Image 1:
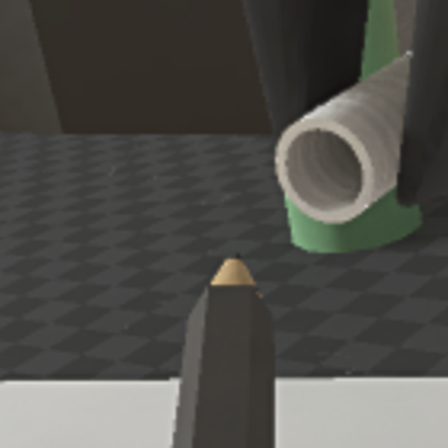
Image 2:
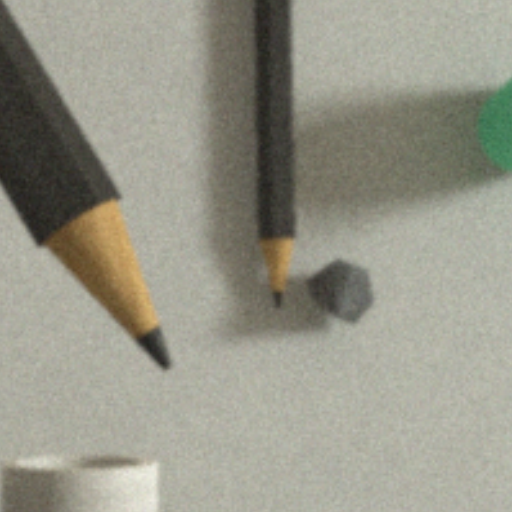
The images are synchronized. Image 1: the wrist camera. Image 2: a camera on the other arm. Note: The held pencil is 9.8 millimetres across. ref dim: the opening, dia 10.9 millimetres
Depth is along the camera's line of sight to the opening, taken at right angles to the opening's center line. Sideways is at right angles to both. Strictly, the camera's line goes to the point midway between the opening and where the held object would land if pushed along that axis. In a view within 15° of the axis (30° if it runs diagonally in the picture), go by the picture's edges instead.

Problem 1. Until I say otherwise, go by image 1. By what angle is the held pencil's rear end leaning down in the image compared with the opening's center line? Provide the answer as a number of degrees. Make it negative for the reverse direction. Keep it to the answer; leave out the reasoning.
19

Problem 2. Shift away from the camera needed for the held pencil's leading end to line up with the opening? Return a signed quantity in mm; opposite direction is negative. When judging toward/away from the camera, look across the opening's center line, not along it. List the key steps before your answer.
Image 1: leading end at (235, 254), opening at (323, 171)
Image 2: leading end at (168, 368), opening at (78, 461)
Let g be the gap along the axis, d the offset away from image 1's camera, and s the offset downward in image 1
s ≈ 2.0 mm
In image 1 it looks 14.9 mm out along the axis: 0.59 g + 0.81 d - 0.01 s = 14.9
In image 2 it looks 8.9 mm out along the axis: 0.99 g + 0.06 d + 0.08 s = 8.9
Solving: g = 8.1 mm, d = 12.5 mm
Final answer: -12.5

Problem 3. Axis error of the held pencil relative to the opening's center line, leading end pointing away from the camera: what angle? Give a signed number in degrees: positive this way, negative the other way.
25

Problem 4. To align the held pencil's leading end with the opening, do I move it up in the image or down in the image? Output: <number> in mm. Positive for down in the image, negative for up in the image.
-2.0
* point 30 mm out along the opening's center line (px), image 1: (185, 268)
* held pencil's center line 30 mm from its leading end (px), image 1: (227, 377)
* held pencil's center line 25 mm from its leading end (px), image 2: (37, 151)
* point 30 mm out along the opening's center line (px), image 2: (78, 122)
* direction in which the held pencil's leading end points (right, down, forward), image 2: [0.52, 0.85, -0.05]
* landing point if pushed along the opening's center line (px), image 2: (169, 451)
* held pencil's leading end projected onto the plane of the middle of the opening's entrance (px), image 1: (268, 230)

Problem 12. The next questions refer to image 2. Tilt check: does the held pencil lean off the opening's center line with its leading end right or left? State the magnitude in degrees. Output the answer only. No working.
right, 31°
